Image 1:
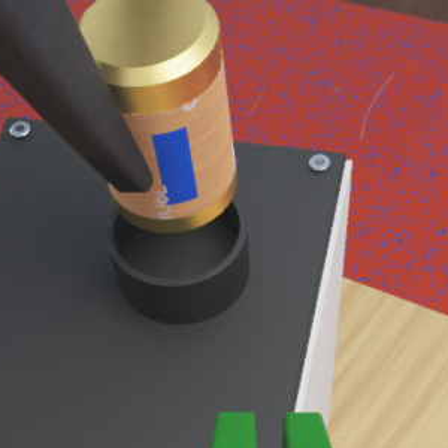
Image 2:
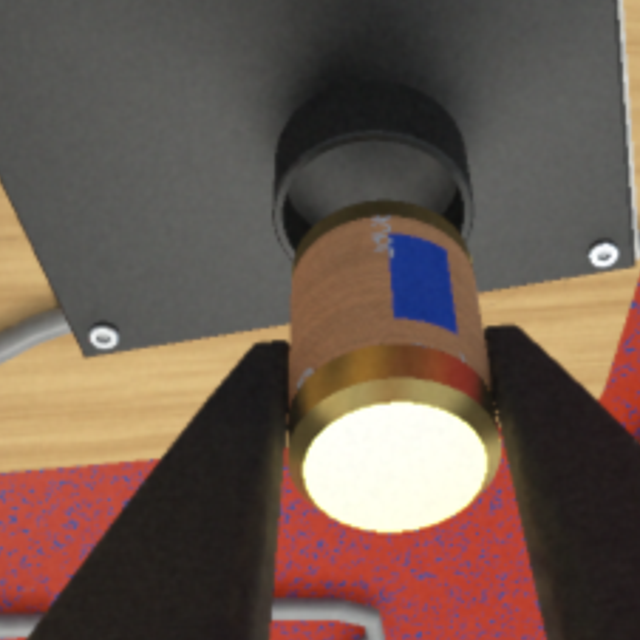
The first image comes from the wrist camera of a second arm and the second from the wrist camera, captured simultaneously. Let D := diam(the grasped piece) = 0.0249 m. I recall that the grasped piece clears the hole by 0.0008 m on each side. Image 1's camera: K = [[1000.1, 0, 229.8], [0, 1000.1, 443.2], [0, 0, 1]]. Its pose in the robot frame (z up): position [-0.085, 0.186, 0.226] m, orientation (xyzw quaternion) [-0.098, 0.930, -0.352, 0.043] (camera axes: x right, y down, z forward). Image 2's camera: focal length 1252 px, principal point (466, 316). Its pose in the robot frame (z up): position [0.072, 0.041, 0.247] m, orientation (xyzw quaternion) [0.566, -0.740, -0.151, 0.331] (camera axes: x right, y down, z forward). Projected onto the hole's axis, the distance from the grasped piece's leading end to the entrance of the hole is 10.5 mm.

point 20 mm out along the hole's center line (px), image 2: (378, 307)
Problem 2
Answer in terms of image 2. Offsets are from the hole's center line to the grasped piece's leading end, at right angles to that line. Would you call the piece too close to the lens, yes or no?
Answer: No
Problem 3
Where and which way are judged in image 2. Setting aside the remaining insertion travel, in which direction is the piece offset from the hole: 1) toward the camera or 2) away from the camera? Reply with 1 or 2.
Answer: 2
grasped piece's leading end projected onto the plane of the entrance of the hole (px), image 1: (181, 225)
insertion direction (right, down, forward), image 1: [0.06, 0.47, 0.88]
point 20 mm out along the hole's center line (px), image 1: (164, 158)
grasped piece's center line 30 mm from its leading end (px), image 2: (392, 415)
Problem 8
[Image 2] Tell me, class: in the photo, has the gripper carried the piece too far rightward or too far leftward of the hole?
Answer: It has carried it too far rightward.
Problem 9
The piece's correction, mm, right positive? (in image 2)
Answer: -1 mm
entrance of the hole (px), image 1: (176, 227)
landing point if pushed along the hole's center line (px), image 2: (379, 221)
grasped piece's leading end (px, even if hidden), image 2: (382, 266)
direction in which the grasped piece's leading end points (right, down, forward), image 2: [-0.09, -0.63, 0.77]
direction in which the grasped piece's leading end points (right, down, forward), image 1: [0.09, 0.48, 0.87]
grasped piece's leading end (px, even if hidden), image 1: (175, 191)
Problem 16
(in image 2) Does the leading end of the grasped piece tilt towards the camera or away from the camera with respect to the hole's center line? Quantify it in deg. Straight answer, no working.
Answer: away, 2°
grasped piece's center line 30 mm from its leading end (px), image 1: (151, 68)
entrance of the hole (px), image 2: (374, 217)
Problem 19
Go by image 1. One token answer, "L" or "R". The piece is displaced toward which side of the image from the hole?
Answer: R
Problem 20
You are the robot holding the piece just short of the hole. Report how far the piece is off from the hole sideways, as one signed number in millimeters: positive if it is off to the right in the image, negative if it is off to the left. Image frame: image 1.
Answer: +1 mm
